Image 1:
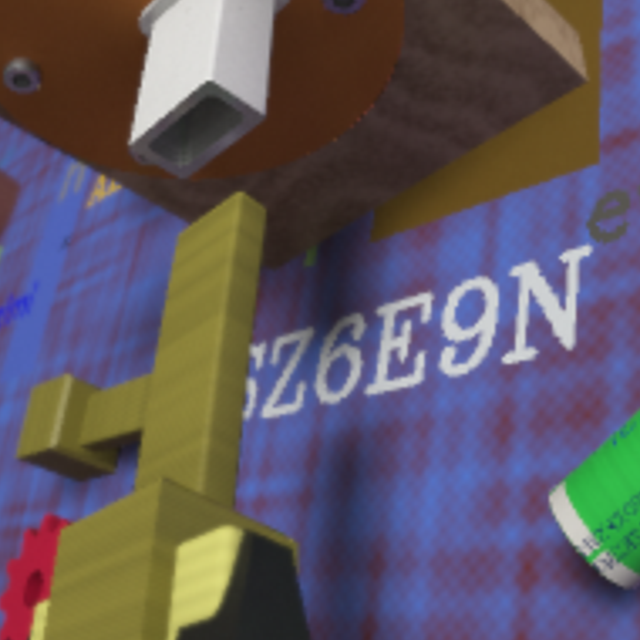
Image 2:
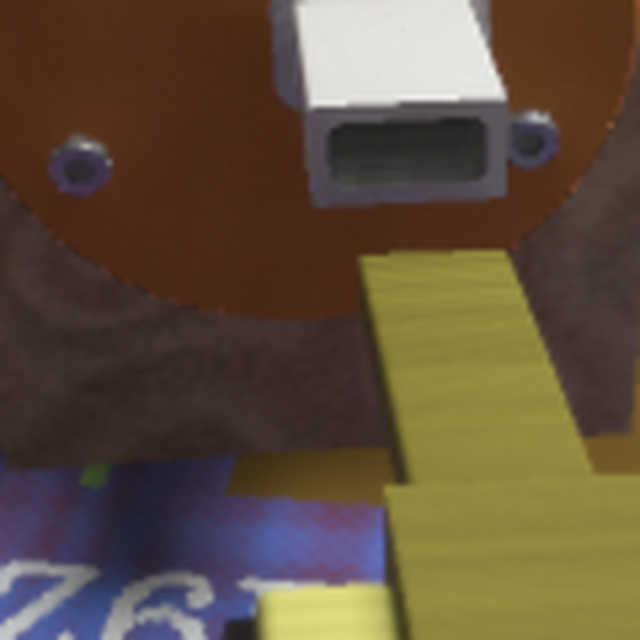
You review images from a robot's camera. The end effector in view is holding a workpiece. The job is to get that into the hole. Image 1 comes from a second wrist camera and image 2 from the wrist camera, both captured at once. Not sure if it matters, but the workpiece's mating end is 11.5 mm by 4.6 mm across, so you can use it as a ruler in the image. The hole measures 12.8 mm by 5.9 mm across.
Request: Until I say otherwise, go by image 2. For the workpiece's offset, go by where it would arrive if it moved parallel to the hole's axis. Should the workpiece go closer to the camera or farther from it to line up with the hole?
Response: Closer
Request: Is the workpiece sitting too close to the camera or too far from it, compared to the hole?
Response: Too far
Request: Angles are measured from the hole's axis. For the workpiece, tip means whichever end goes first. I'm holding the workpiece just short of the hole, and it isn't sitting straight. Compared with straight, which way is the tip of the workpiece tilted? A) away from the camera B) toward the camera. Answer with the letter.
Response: A
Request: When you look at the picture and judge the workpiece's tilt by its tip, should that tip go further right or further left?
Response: The tip should go further right.
